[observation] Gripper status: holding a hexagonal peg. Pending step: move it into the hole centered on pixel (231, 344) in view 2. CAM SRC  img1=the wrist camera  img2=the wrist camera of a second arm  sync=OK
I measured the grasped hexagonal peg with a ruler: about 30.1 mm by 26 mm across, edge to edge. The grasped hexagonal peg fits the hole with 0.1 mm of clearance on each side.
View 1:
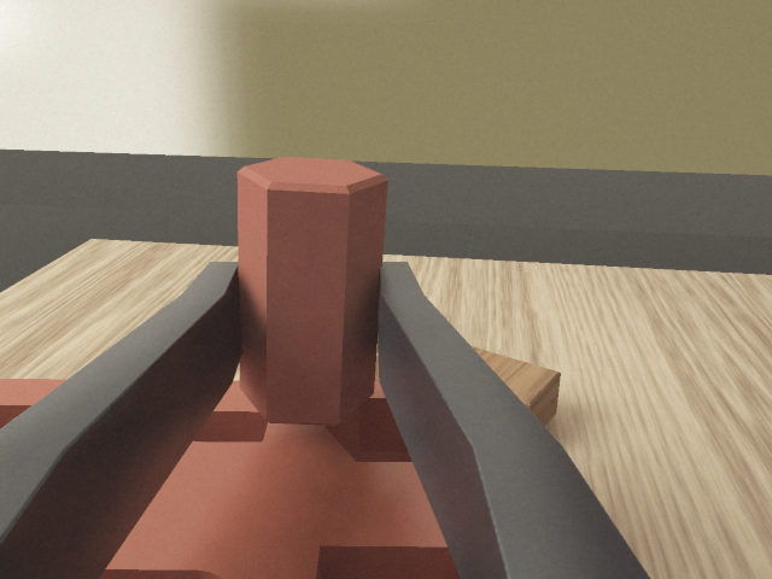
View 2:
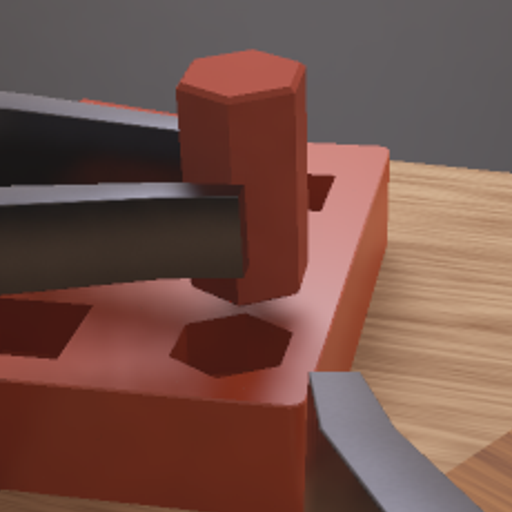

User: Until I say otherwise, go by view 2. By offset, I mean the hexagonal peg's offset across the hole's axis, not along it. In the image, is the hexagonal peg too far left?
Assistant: No
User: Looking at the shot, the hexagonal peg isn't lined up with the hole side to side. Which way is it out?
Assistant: Right
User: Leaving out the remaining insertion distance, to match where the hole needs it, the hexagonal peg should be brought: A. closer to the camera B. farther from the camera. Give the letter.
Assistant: A
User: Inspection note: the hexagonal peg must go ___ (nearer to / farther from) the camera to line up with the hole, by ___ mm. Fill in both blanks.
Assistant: Nearer to, 18 mm
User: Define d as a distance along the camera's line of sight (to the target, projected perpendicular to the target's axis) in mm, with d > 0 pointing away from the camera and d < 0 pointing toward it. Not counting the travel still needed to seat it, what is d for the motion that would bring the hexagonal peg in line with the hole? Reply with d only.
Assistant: -18
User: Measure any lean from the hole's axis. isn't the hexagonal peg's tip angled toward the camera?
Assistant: no
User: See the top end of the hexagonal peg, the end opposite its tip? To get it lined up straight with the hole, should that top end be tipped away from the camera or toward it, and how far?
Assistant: Away from the camera, 2.9 degrees.
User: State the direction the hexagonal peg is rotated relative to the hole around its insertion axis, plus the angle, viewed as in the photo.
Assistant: counterclockwise, 1.5°
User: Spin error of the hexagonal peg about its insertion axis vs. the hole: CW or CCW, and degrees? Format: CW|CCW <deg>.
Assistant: CCW 1.5
